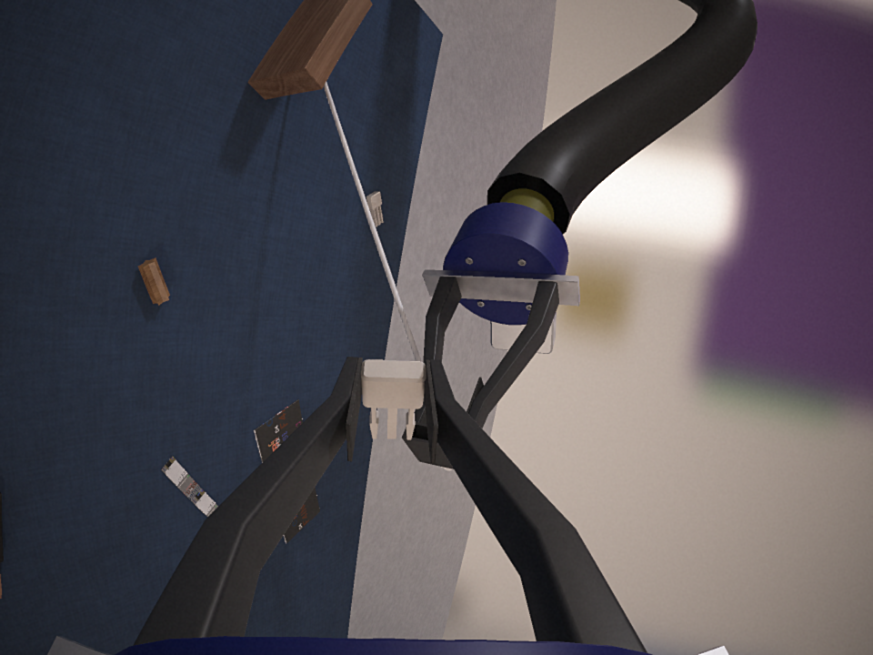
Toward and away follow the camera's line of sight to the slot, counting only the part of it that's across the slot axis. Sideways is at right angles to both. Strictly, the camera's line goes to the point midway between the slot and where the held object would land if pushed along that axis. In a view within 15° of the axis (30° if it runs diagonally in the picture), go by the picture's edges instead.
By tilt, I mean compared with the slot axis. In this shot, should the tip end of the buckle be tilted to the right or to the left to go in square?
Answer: It should be tilted to the right.
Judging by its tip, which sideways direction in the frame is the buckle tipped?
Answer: Left
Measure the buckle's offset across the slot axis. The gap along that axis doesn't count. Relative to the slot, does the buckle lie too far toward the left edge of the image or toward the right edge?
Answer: It lies too far toward the left edge.
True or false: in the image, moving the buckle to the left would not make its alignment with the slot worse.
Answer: False
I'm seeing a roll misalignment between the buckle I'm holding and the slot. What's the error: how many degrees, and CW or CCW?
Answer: 22° CCW
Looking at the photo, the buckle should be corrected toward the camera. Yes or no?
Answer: No
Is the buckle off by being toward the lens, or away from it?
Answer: Toward the lens, 7.8 mm.
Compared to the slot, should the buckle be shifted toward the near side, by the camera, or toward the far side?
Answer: Toward the far side, 7.8 mm.
